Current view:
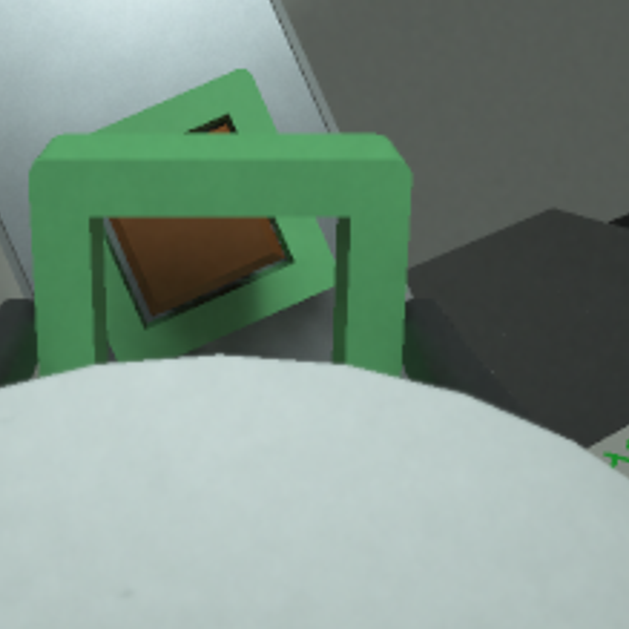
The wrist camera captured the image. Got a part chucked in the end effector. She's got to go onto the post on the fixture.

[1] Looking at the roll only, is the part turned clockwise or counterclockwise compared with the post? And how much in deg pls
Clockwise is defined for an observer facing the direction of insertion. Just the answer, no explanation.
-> 23.5 degrees clockwise

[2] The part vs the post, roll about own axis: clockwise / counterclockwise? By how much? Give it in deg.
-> 23.5 degrees clockwise

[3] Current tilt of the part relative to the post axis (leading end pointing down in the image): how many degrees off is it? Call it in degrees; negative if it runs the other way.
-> -17.9

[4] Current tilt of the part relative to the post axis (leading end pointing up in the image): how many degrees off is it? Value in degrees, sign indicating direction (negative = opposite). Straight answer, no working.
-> 17.9

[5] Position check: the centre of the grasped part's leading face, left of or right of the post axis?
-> Right

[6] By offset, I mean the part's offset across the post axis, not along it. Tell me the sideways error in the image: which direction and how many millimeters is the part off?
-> Right, 4.6 mm

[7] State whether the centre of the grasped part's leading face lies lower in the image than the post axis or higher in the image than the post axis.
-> Lower

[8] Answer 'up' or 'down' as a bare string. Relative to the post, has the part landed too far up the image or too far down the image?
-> down
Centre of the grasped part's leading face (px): (220, 295)
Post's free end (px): (189, 220)
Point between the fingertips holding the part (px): (220, 325)
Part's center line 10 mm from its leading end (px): (220, 321)
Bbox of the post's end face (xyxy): [105, 137, 273, 304]
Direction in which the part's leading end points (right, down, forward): [0.00, -0.28, 0.96]

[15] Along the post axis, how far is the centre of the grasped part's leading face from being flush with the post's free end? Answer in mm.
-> Can't tell exactly when looking along the axis: probably 7 to 24 mm. A look from the side would settle it.
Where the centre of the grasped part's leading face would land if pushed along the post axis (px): (217, 290)
